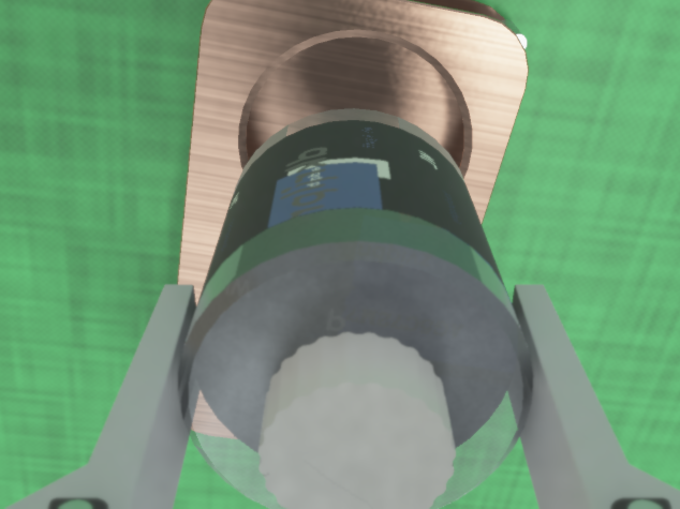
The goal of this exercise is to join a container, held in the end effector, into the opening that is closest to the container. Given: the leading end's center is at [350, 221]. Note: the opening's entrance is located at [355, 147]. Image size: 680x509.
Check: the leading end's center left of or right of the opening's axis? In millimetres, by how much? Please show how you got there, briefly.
Leading end at [350, 221], opening at [355, 147]
Gap along the axis ≈ 32.0 mm
Pushed straight in, it lands at [349, 165]
Its miss has a component of 6.1 px left
Scale that way ≈ 3.71 px/mm
Offset = 6.1 / 3.71 = 1.6 mm
Answer: 1.6 mm left
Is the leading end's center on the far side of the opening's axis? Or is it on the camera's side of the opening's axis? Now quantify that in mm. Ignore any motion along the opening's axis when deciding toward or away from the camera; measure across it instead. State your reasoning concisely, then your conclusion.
Leading end at [350, 221], opening at [355, 147]
Gap along the axis ≈ 32.0 mm
Pushed straight in, it lands at [349, 165]
Its miss has a component of 18.0 px away from the camera
Scale that way ≈ 3.43 px/mm
Offset = 18.0 / 3.43 = 5.2 mm
Answer: 5.2 mm to the far side
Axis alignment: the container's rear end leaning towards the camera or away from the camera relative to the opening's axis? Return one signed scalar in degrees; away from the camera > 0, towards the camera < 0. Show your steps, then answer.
If it were straight, the container would be seen about 28° from end-on
It's seen about 25° from end-on
Its rear end leans 28 - 25 = 3° towards the camera, so its leading end points away from the camera
Answer: -3
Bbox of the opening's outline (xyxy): [245, 38, 464, 242]
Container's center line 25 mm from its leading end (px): [352, 273]
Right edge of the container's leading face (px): [461, 218]
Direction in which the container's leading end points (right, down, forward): [0.00, -0.46, 0.89]
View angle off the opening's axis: 23°
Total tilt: 3°
